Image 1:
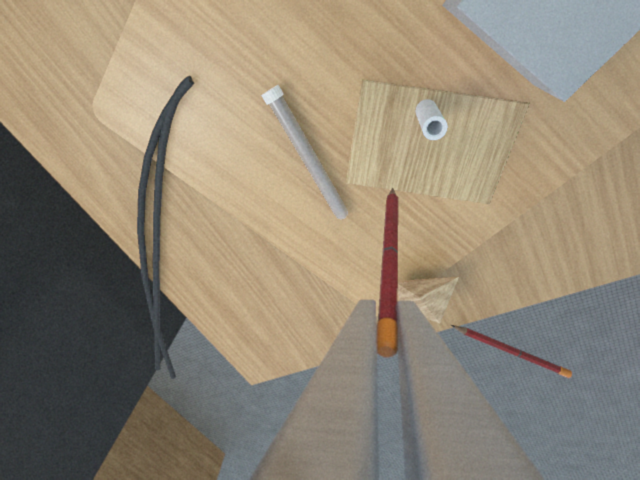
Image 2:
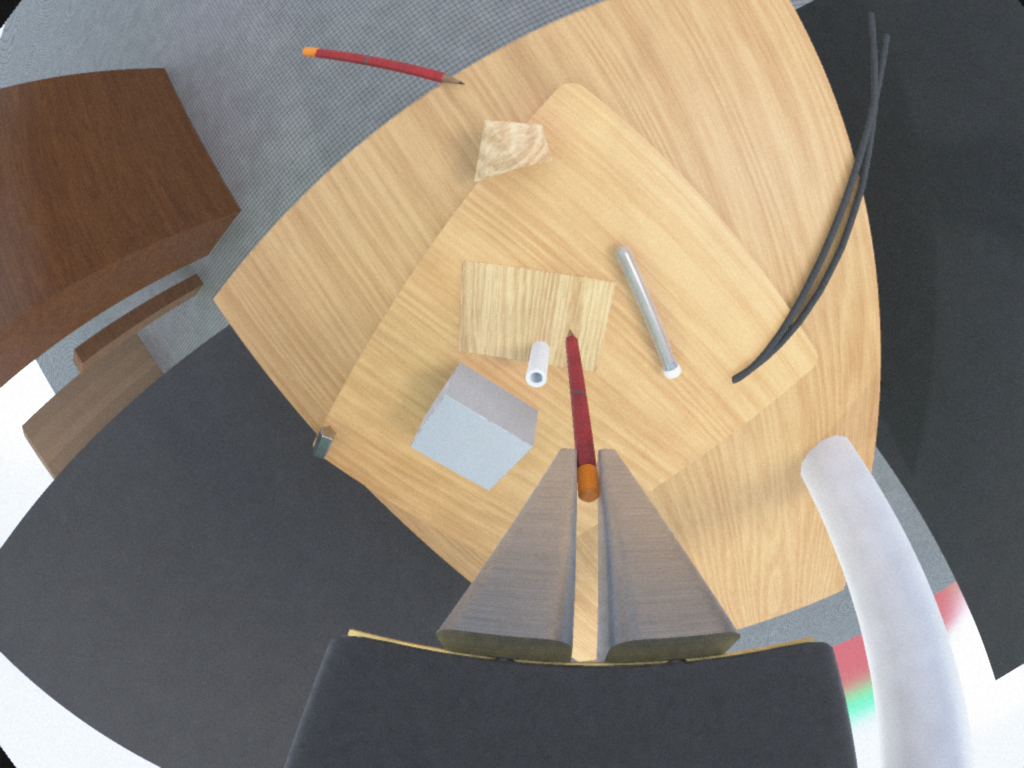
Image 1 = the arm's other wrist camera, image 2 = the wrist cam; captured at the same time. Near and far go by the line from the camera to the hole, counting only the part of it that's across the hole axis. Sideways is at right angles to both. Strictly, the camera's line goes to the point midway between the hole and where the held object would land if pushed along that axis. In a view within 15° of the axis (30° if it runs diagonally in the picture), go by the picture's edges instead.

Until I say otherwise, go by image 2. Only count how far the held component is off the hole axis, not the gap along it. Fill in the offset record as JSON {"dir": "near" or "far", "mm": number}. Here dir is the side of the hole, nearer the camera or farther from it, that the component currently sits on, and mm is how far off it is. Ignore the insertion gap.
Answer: {"dir": "near", "mm": 37.2}
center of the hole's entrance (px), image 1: [434, 128]
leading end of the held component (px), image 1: [392, 188]
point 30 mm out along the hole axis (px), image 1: [443, 146]
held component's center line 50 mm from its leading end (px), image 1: [390, 230]
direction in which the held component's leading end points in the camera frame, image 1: [0.18, -0.53, 0.83]
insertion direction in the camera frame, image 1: [0.12, -0.54, 0.84]
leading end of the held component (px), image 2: [569, 329]
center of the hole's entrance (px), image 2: [536, 378]
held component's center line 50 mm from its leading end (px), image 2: [575, 373]
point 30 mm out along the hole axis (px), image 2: [531, 405]
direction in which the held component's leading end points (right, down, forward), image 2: [0.05, -0.55, 0.84]
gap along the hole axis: 1.9 mm
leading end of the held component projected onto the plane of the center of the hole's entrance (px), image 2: [569, 328]
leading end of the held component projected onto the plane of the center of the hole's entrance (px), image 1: [392, 187]
